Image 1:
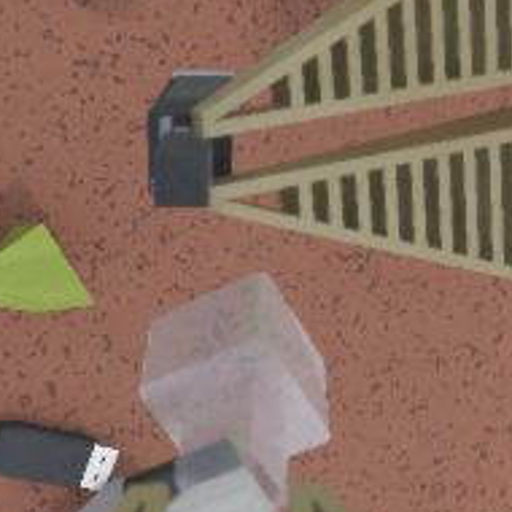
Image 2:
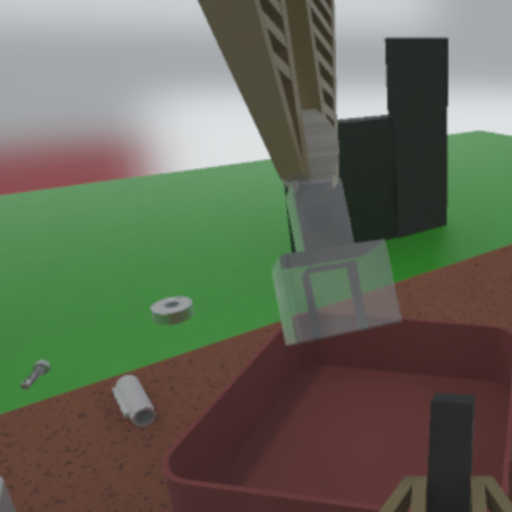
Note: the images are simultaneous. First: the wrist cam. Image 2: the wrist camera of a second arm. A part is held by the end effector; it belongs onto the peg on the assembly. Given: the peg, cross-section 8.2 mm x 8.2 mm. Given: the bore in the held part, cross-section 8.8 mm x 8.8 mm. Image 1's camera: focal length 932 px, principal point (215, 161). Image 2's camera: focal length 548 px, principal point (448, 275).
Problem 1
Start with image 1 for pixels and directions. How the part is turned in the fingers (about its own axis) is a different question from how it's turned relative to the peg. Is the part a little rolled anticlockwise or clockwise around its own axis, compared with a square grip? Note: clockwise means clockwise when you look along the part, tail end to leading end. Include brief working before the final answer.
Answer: Across its leading end, its midline runs from (181, 366) to (296, 317)
Square in the fingers, that would run from (172, 341) to (304, 343)
So it's rolled about 29° anticlockwise
Answer: anticlockwise
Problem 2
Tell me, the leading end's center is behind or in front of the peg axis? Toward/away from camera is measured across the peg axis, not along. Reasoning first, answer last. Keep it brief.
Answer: Image 1: leading end at (238, 342), peg at (180, 181)
Image 2: leading end at (341, 334), peg at (453, 398)
Let g be the gap along the axis, d the offset away from image 1's camera, and s the offset to the right in image 1
s ≈ 11.0 mm
In image 1 it looks 19.7 mm out along the axis: 0.22 g + 0.96 d - 0.17 s = 19.7
In image 2 it looks 10.5 mm out along the axis: 0.98 g + 0.04 d - 0.2 s = 10.5
Solving: g = 12.2 mm, d = 19.7 mm
Answer: behind
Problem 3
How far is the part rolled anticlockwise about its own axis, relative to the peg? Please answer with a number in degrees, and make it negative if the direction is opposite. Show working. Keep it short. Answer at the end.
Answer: Across its leading end, its midline runs from (181, 366) to (296, 317)
Matched to the peg, that would run from (172, 341) to (304, 343)
So it's rolled about 28° anticlockwise
Answer: 28
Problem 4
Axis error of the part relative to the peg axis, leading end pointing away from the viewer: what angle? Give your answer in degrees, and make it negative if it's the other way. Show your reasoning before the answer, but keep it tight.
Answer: Leading end at (238, 342)
30 mm back along its center line: (230, 504)
If it were straight, that would be at (237, 446)
The difference has a component of 63.5 px away from the viewer
At about 8.17 px/mm, that's 63.5 / 8.17 = 7.8 mm
Its tail end leans asin(7.8 / 30) = 15° that way, so its leading end points toward the viewer
Answer: -15
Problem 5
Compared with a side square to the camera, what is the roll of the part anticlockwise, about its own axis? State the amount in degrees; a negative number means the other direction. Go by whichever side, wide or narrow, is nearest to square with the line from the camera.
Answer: 31
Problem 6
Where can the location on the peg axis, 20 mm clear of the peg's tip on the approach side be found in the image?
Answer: (171, 214)
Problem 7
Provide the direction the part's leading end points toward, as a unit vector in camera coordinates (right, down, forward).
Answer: [0.05, -0.44, 0.90]
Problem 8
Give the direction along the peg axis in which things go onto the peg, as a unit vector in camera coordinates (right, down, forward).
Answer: [0.03, -0.19, 0.98]
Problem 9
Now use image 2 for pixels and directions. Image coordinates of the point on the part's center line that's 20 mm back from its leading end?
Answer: (321, 230)
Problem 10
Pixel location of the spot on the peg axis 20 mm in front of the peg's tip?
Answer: (458, 296)
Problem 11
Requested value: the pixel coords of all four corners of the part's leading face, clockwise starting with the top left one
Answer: (285, 346), (376, 327), (404, 321), (297, 344)
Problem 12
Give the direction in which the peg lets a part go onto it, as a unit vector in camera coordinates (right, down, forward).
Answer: [-0.05, 1.00, -0.01]
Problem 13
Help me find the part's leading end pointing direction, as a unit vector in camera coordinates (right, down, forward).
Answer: [0.21, 0.98, -0.06]
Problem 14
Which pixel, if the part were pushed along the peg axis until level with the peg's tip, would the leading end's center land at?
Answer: (338, 400)
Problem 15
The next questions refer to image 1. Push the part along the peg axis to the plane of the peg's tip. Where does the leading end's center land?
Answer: (238, 312)
